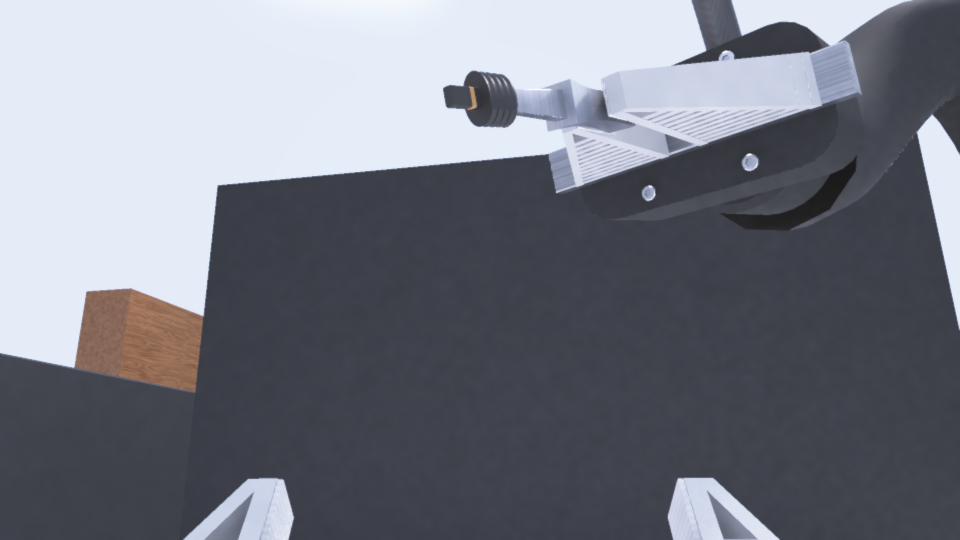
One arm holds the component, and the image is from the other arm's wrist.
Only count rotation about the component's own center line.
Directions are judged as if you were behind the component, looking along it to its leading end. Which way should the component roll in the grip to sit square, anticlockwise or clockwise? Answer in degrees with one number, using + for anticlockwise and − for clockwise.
-5
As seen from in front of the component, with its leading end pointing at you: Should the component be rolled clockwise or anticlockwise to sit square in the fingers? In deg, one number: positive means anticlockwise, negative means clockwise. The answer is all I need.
5
